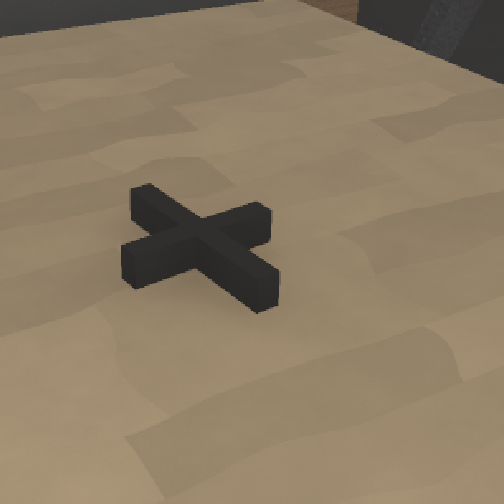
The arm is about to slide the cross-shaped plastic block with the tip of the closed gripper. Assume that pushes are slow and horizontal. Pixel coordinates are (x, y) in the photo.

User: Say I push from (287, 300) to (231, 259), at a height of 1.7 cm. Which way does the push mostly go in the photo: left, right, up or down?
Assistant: left

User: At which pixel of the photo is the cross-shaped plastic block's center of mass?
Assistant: (198, 243)

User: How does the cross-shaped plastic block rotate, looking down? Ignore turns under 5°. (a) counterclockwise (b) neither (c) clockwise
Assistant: b
